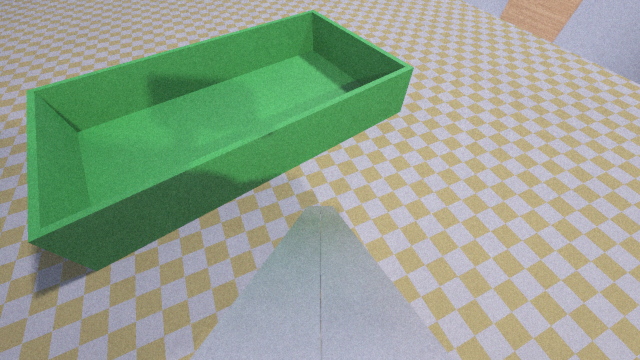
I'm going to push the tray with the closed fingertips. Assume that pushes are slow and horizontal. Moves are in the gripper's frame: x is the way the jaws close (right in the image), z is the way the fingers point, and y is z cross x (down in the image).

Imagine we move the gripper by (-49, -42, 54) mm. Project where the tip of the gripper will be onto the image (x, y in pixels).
(249, 128)

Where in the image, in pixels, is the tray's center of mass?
(239, 110)

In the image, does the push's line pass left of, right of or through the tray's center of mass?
Through it

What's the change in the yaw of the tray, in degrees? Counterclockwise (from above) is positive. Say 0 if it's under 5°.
0
